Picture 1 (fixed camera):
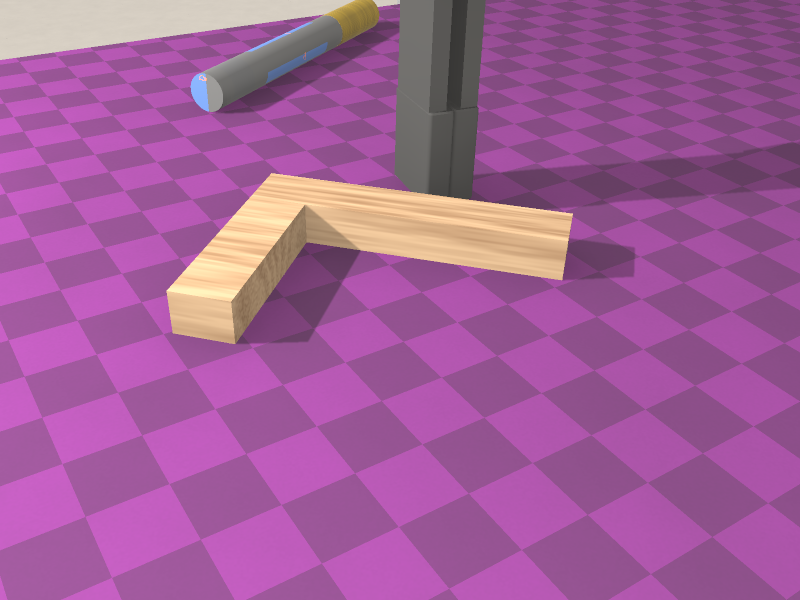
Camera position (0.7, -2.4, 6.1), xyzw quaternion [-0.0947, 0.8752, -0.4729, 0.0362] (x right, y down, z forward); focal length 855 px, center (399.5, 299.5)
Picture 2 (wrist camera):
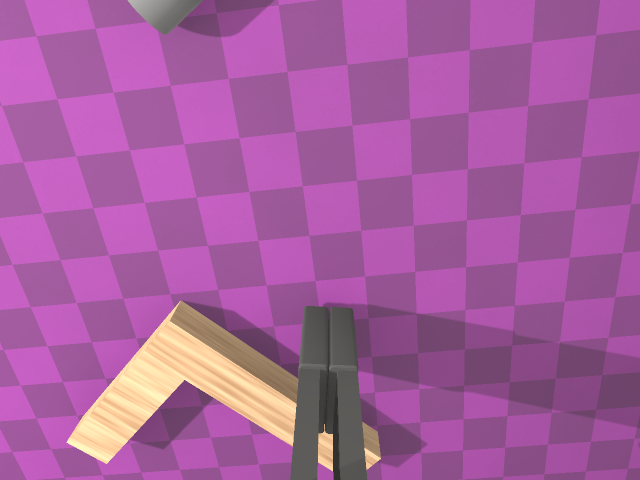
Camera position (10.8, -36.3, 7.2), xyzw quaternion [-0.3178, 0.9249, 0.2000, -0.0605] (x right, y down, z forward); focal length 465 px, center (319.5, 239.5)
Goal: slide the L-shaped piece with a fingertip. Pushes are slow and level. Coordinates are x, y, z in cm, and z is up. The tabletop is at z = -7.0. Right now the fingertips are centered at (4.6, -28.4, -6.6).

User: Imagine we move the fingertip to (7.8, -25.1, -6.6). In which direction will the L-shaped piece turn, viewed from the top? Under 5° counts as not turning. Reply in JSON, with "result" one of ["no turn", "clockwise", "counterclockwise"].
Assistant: {"result": "counterclockwise"}

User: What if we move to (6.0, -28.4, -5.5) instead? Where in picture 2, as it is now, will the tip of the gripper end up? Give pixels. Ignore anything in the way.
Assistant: (293, 335)
